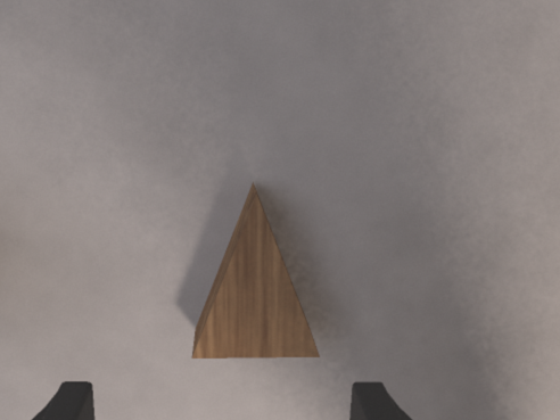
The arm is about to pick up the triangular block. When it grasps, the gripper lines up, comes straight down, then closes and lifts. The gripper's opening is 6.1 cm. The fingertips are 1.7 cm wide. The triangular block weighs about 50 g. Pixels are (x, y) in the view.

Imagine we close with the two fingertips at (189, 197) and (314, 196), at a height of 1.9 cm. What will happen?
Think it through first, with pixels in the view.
Way in: clear.
The fingers overlap it by 1.2 cm from their tips.
Width at the pads: 0.9 cm
Once gripped, the pads press on it about 20° from head-on.
Weight: about 50 g
Center of mass: (254, 293), 5.0 cm horizontally from the middle of where it's gripped
The pads can hold that.
Answer: It's held firmly, and lifts cleanly.
